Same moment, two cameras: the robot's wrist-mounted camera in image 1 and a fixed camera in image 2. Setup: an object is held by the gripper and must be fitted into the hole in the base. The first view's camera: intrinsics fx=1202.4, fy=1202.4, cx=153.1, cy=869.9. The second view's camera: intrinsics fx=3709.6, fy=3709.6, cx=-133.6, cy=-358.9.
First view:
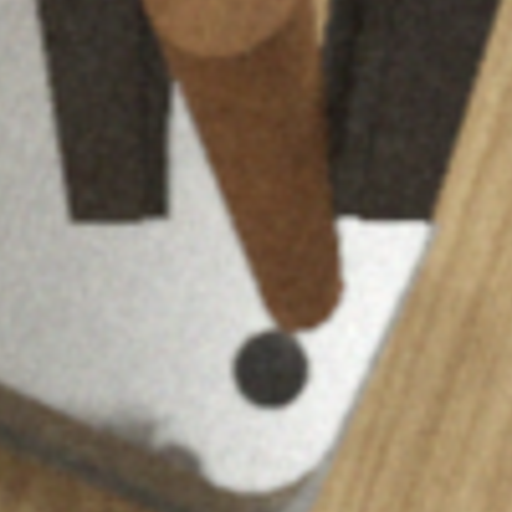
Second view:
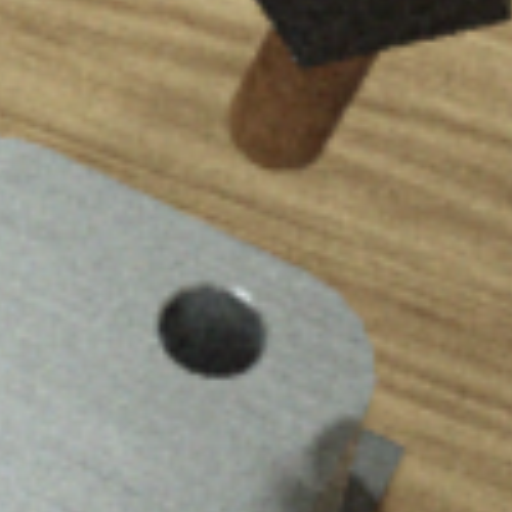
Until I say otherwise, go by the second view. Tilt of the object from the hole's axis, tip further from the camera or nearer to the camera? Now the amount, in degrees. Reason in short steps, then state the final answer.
If it were straight, the object would be seen about 39° from end-on
It's seen about 30° from end-on
Its rear end leans 39 - 30 = 9° nearer to the camera, so its tip points further from the camera
Answer: 9° further

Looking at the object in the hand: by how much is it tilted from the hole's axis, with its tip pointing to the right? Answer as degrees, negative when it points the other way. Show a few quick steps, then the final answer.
Tip at [277, 125]
10 mm back along its center line: [307, 71]
If it were straight, that would be at [293, 50]
The difference has a component of 17.2 px to the right
At about 12.24 px/mm, that's 17.2 / 12.24 = 1.4 mm
Its rear end leans asin(1.4 / 10) = 8° that way, so its tip points to the left
Answer: -8

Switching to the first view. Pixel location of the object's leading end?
[302, 288]

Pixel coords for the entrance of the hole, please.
[271, 370]

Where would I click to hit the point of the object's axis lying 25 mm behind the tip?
[282, 203]

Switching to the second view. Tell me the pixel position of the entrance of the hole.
[213, 329]

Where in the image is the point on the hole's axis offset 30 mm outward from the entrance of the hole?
[257, 125]

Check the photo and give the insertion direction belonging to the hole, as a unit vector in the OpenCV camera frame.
[-0.06, 0.71, 0.70]

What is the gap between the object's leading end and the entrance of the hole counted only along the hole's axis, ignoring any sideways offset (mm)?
30.0

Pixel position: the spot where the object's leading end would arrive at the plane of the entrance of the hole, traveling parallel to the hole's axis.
[232, 329]

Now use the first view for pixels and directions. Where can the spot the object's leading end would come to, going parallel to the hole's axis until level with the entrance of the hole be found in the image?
[273, 384]

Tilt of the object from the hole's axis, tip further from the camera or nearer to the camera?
further
